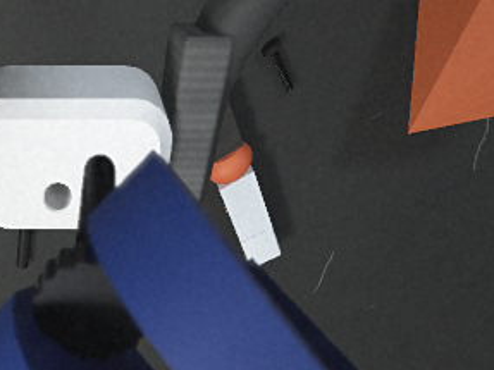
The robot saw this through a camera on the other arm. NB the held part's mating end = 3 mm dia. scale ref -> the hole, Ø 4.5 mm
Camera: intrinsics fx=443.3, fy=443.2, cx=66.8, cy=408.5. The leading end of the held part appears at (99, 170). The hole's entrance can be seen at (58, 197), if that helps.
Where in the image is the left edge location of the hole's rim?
(44, 198)
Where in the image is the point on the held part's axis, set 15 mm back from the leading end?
(95, 258)
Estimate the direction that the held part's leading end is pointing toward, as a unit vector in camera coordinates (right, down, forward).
[0.07, -0.76, 0.65]
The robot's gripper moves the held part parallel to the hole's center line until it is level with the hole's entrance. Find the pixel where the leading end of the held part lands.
(89, 63)
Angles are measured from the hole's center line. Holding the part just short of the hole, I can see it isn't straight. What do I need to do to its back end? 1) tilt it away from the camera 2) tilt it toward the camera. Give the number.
1
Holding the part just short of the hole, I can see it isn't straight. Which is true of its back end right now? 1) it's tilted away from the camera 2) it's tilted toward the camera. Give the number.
2
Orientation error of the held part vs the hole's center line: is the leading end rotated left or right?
Right
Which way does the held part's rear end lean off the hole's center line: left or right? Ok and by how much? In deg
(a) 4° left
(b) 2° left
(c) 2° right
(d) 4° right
a
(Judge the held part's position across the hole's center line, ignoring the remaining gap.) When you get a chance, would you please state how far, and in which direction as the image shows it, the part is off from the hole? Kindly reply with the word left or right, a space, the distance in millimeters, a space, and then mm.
right 4.9 mm
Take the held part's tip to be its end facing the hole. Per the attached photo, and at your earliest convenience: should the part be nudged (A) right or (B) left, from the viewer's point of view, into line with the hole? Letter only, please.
B
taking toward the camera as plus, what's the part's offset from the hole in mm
+17.7 mm
